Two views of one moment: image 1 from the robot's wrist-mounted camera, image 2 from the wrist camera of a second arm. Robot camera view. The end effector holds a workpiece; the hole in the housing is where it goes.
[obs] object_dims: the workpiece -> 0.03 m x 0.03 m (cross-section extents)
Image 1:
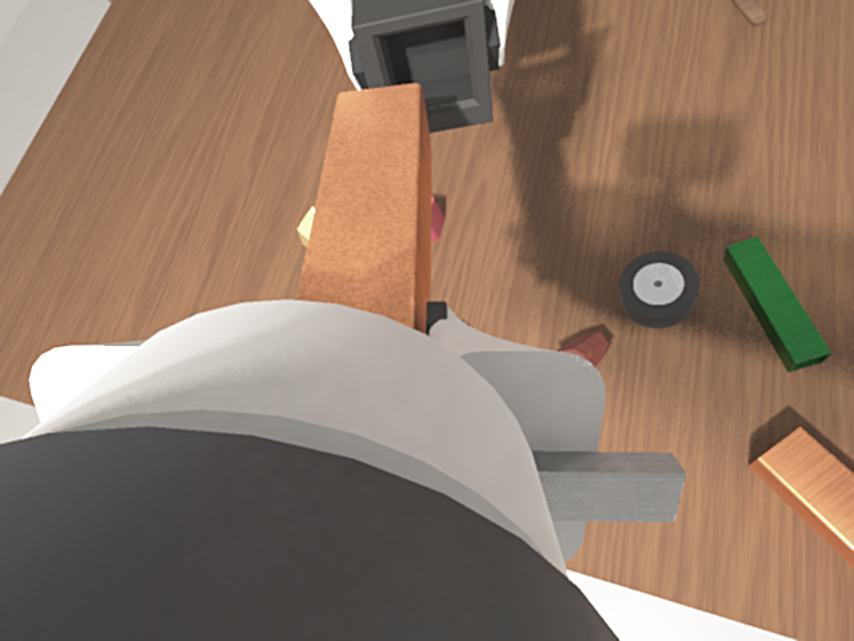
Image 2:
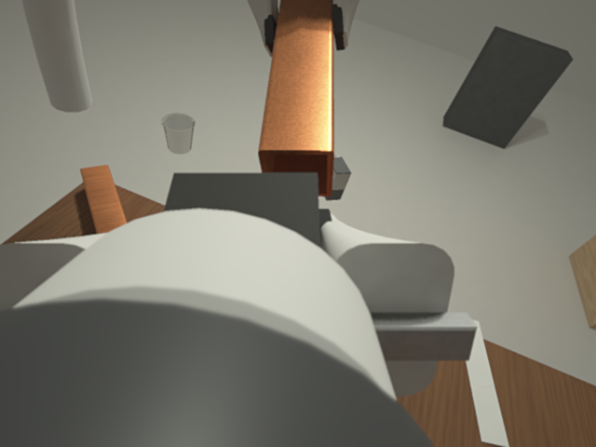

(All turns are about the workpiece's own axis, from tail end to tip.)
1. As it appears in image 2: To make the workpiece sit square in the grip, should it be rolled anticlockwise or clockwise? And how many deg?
8° anticlockwise
